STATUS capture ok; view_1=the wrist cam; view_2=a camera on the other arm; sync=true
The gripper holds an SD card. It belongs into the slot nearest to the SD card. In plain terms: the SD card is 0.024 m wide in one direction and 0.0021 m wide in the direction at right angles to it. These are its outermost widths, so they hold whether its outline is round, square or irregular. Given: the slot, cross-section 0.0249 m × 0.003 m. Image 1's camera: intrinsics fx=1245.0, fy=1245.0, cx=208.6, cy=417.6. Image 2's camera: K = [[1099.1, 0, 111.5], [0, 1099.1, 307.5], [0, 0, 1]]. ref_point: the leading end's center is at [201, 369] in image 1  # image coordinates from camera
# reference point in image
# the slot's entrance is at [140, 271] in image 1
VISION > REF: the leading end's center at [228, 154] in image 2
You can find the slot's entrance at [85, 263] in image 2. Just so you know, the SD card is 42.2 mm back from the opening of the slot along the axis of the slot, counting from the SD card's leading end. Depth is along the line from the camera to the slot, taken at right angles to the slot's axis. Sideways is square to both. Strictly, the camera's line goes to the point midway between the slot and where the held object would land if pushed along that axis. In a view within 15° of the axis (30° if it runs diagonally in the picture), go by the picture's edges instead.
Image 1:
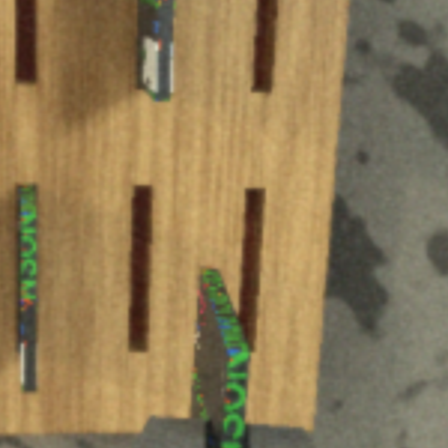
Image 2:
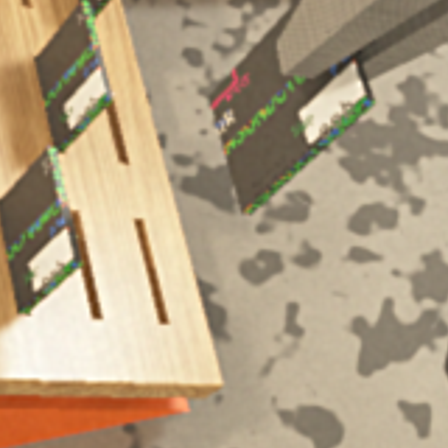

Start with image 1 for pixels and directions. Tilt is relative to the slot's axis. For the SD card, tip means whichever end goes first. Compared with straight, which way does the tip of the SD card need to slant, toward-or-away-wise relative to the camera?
Toward the camera
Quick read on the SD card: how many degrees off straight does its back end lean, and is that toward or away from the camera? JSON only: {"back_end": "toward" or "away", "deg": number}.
{"back_end": "toward", "deg": 2}
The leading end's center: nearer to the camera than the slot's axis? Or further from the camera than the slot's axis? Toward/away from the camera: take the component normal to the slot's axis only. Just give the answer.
further
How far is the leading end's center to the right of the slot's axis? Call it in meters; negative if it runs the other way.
0.0021
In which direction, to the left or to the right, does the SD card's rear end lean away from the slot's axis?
left
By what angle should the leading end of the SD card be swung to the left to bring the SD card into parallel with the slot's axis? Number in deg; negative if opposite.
4
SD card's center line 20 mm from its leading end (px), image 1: [217, 431]
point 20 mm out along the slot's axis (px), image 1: [156, 308]
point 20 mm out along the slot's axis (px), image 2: [141, 212]
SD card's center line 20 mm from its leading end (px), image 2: [299, 84]
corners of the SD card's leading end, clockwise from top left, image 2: [207, 96], [217, 98], [250, 215], [240, 214]
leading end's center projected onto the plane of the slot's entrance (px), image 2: [98, 269]
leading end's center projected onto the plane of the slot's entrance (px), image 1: [159, 278]
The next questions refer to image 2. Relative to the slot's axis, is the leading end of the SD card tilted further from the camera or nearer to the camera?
further
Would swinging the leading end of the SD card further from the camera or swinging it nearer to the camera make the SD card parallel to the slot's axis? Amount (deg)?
nearer, 3°
